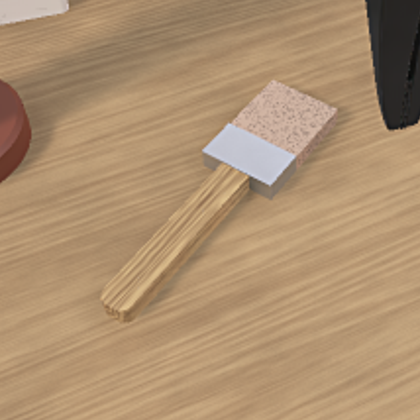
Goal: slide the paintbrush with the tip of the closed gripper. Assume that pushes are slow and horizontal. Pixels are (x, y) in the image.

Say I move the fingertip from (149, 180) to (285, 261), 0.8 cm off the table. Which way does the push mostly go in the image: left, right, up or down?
right

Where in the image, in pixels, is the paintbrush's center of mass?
(237, 174)

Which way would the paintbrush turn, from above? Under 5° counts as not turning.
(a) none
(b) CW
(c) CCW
c
